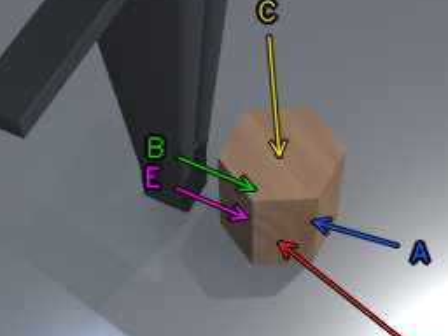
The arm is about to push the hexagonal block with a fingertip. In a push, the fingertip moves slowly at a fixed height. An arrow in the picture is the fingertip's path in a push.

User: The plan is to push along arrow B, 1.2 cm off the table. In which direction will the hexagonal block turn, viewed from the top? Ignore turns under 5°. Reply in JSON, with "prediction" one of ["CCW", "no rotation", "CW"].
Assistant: {"prediction": "no rotation"}
